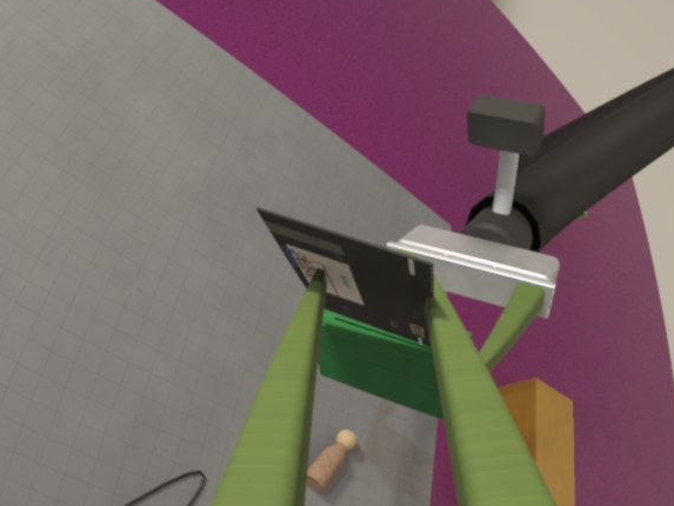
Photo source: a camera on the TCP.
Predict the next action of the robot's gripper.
Swing the held plastic card's tail end 5° right and 30° away from the camera, pivoting on its tip. Roll it 3° clockwise, as seen from its tail end. Shift the held plastic card 5.6 mm right and 1.3 mm away from the camera. Then slide it straight in.
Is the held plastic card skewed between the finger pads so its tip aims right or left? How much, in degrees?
6° right
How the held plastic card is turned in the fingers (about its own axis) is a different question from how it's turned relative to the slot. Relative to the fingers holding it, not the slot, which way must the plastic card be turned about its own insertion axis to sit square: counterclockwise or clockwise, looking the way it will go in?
Counterclockwise
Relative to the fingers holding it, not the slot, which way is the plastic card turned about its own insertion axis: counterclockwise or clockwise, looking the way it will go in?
Clockwise
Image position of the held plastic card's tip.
(374, 326)
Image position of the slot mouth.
(388, 335)
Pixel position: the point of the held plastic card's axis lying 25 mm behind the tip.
(367, 307)
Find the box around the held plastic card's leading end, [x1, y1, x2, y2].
[320, 306, 431, 347]
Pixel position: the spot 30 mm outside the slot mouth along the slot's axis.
(386, 281)
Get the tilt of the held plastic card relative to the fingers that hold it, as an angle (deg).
53
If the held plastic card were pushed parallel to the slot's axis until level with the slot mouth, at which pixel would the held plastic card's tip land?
(375, 338)
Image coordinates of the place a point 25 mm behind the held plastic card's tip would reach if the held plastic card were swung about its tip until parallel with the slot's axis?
(372, 280)
